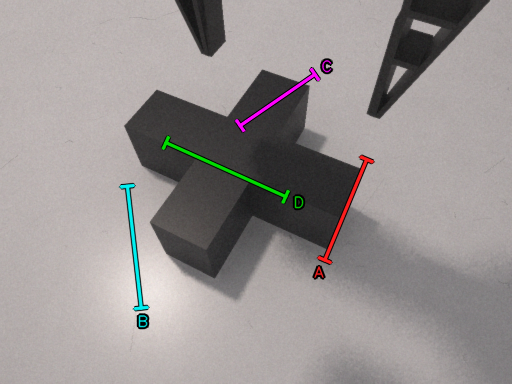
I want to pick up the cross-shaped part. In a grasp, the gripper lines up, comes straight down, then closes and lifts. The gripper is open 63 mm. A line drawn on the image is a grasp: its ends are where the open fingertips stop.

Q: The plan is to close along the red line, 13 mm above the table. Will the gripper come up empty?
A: No.
